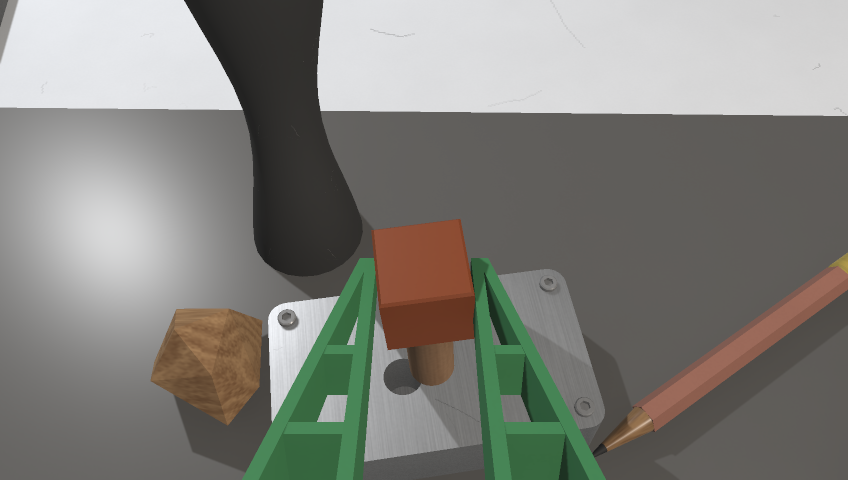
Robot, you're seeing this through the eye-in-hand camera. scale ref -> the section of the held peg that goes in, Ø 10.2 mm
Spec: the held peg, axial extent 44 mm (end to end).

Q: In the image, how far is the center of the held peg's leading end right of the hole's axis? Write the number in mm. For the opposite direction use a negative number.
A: 7
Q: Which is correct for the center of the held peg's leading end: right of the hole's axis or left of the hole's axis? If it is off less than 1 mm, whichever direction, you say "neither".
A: Right
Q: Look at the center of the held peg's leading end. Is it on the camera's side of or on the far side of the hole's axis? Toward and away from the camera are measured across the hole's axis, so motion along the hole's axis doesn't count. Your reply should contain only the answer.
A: Camera's side
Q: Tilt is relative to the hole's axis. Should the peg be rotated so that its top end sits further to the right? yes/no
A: yes
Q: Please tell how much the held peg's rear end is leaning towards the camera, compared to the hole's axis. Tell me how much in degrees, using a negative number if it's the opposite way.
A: 0
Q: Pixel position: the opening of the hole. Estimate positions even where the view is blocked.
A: [403, 376]
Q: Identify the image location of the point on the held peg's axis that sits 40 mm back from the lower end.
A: [422, 272]
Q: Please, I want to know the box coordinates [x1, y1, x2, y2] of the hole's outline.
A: [383, 358, 422, 395]
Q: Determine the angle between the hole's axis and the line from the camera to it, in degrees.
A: 25 degrees
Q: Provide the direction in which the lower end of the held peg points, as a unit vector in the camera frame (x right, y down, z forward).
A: [0.05, 0.57, 0.82]
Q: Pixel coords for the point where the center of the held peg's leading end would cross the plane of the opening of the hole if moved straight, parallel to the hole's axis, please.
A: [430, 418]
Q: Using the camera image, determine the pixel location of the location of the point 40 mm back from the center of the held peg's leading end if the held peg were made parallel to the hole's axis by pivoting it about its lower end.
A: [433, 270]
